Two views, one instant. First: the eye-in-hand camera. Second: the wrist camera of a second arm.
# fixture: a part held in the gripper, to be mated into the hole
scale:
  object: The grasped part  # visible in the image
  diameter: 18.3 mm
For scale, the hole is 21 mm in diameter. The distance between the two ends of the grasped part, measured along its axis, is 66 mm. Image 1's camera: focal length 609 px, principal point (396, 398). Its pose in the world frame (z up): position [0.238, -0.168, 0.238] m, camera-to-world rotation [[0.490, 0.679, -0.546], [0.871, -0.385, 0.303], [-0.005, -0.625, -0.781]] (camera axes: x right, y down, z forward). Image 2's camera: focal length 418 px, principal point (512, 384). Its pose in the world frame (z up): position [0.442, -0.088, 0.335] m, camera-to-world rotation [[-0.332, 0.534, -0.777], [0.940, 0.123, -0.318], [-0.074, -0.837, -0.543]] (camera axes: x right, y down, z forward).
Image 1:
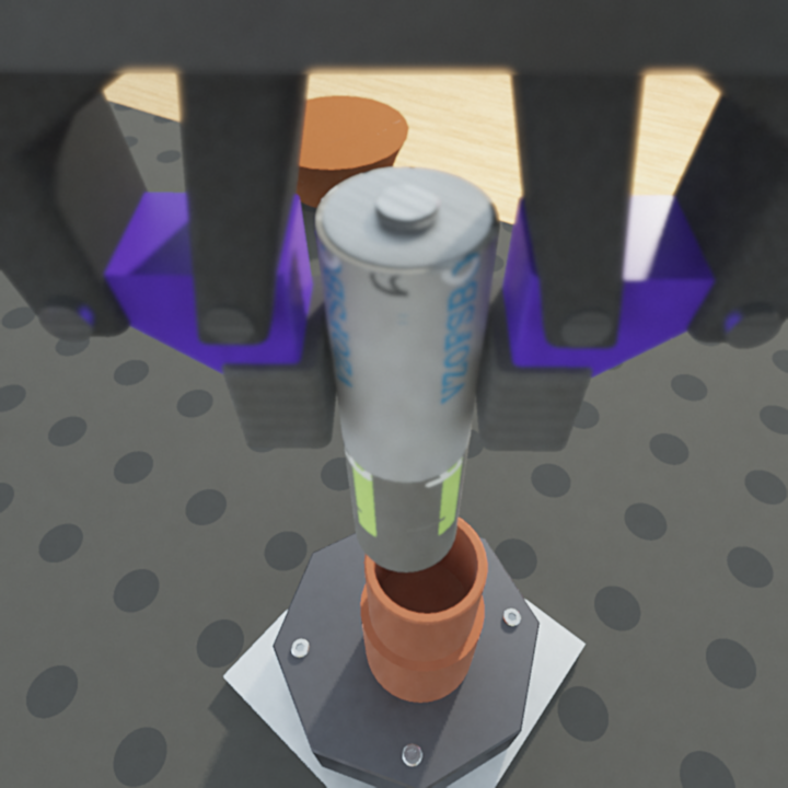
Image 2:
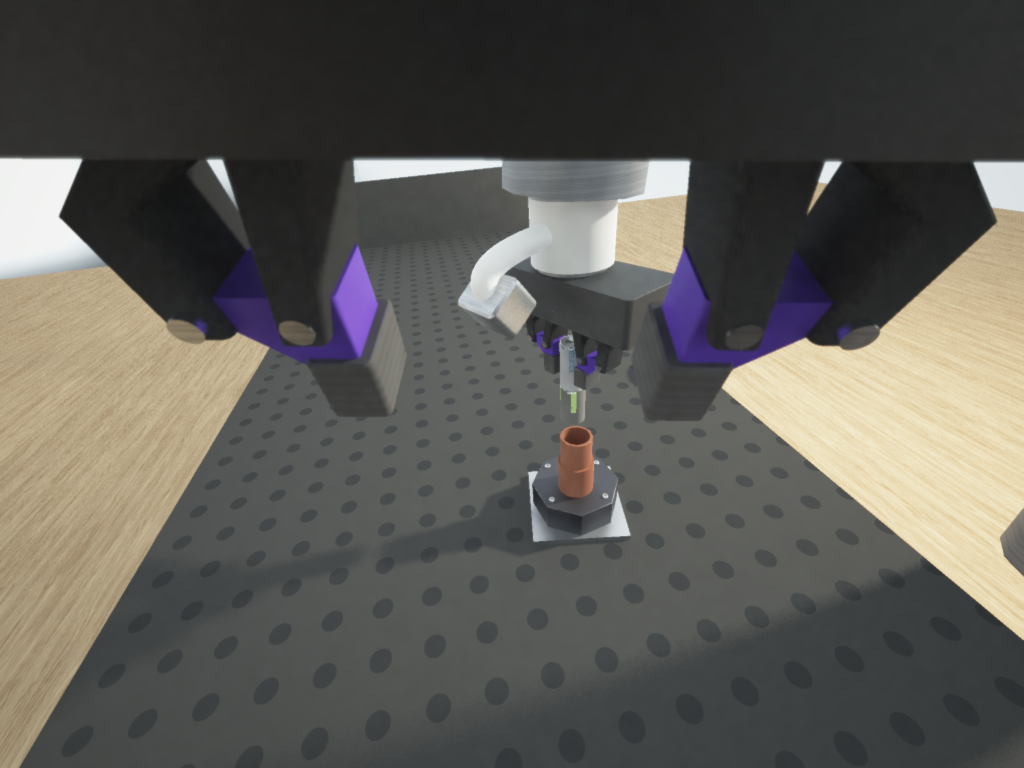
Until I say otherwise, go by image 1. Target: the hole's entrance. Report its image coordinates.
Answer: (425, 561)
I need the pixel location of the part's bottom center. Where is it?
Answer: (405, 524)
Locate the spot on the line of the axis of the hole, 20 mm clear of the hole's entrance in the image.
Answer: (429, 513)
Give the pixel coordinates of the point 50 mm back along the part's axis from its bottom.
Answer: (406, 323)
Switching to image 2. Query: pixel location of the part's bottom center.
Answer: (572, 417)
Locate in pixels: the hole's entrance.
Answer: (576, 435)
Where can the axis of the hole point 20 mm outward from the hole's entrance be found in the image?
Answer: (576, 415)
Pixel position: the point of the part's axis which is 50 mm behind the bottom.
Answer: (573, 360)
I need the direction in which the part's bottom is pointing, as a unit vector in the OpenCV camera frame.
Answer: [0.07, 0.84, 0.53]
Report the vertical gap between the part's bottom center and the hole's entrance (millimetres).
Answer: 15.5 mm
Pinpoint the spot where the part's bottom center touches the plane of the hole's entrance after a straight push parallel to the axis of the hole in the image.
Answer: (572, 433)
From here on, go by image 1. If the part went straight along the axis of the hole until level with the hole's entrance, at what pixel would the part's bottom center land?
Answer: (405, 560)
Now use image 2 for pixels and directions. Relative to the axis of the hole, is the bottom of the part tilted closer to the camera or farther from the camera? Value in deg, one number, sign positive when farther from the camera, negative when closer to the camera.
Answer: -1
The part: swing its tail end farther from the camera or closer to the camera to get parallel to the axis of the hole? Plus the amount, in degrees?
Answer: closer, 1°
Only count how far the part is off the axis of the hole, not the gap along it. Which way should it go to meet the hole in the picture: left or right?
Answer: Right
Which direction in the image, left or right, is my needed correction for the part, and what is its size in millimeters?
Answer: Right, 2.9 mm
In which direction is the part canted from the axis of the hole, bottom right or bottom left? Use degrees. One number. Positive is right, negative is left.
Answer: 0
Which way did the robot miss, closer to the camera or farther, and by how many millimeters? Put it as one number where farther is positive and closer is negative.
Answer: +2.8 mm
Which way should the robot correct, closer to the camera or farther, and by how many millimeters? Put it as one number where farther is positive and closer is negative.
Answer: -2.8 mm
